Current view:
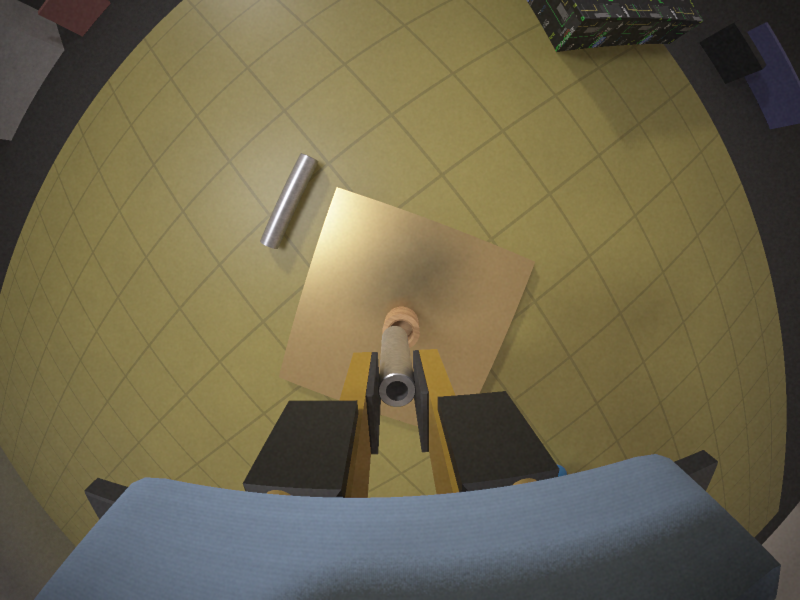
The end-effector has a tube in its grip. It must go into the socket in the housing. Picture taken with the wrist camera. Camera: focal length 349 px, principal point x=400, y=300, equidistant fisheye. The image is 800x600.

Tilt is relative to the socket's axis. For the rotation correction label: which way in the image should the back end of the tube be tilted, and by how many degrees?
Left, 2.8°
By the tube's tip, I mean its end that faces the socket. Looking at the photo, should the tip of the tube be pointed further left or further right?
It should be pointed further right.
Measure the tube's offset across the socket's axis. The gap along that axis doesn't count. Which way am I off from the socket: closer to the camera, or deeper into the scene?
Closer to the camera.
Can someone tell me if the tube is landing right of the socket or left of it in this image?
It's landing left of it.
